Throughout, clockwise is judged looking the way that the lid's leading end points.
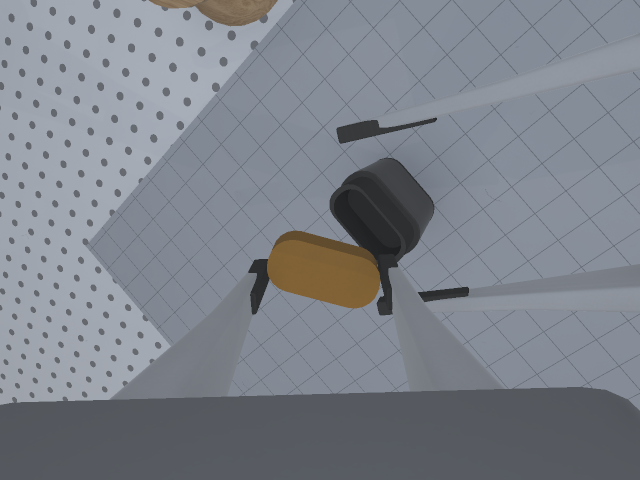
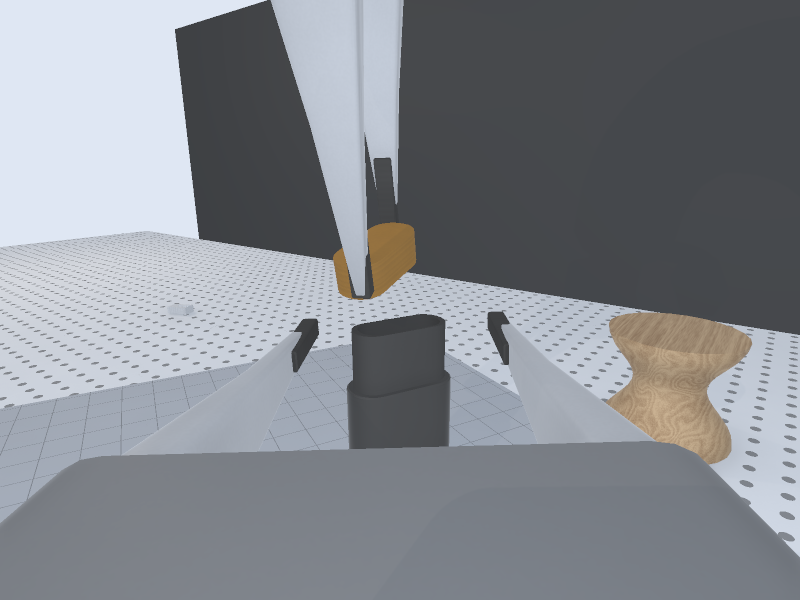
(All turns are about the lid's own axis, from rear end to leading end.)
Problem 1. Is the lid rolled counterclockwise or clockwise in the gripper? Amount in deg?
clockwise, 18°
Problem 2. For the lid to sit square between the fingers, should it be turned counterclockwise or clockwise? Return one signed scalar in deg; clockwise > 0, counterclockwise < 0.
-18
